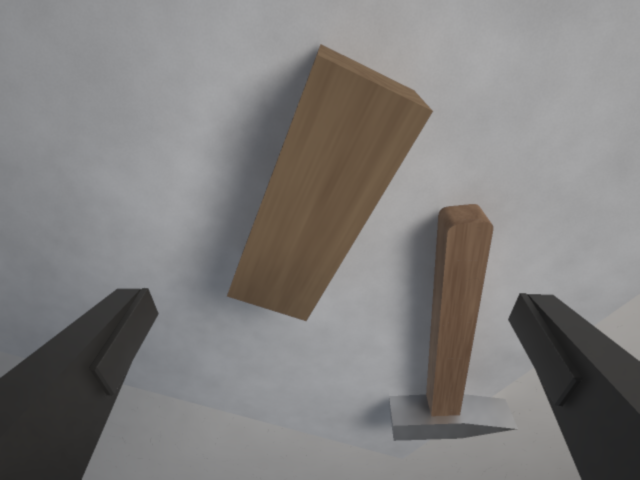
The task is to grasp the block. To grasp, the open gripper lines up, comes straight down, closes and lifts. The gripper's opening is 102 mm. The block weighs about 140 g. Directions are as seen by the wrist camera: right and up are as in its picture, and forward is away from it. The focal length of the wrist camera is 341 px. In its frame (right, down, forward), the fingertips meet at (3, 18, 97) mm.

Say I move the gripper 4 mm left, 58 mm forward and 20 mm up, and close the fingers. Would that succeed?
No
